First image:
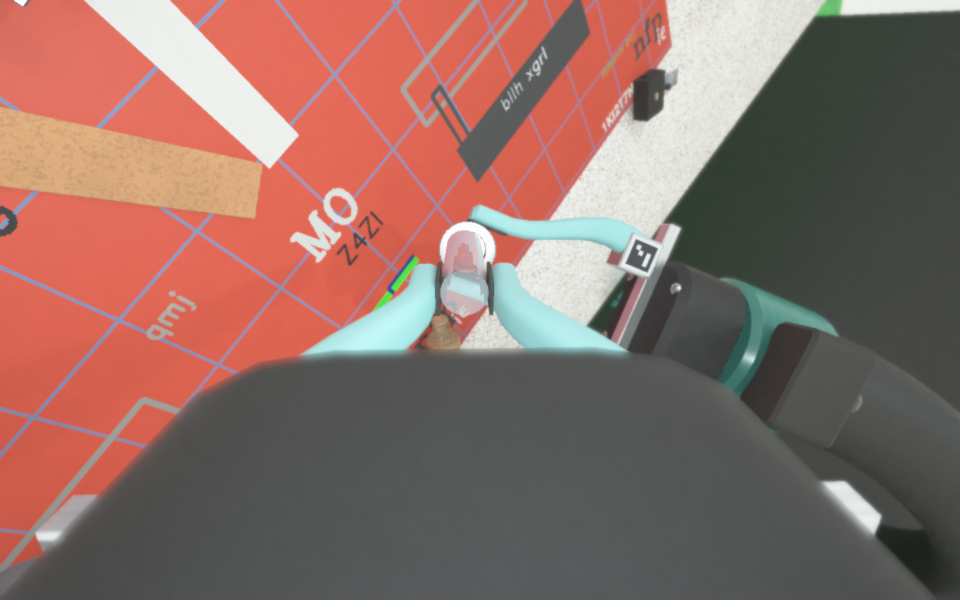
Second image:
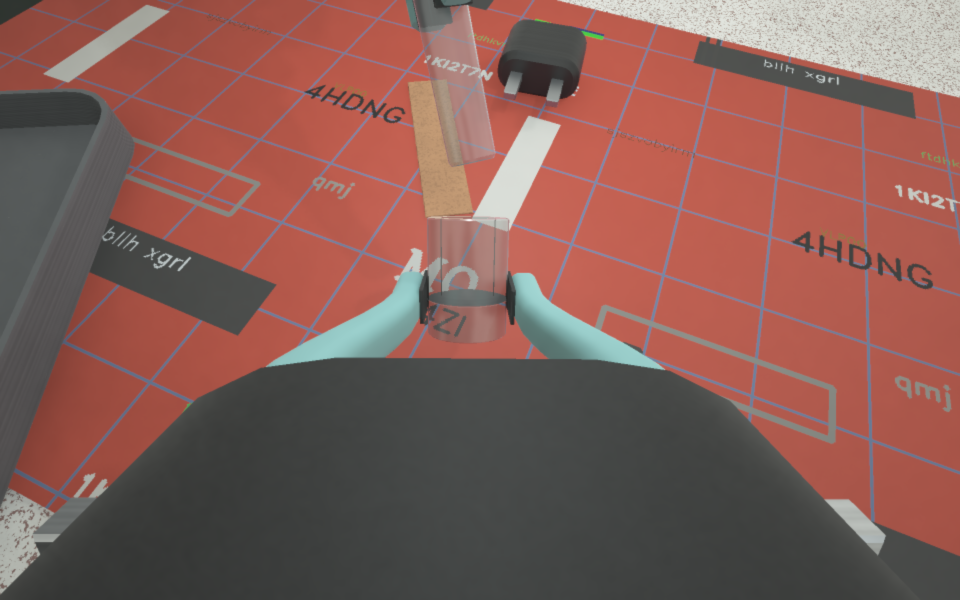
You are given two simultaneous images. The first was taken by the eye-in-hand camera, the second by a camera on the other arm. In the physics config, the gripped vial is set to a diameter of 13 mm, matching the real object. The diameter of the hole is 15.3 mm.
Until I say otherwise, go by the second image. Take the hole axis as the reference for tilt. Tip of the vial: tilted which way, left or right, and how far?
13° to the right
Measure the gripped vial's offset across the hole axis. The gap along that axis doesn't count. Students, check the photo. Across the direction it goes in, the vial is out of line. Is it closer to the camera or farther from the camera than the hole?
Farther
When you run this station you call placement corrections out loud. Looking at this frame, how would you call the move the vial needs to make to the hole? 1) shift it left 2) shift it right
1
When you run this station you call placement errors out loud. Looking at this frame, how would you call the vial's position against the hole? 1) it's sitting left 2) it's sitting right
2
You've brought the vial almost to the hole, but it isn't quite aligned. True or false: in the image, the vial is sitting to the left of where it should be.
False
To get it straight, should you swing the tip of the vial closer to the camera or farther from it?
closer
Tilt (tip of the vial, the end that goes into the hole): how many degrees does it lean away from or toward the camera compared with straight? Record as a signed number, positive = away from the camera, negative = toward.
6°
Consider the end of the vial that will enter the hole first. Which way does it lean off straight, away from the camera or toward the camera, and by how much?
Away from the camera, 6°
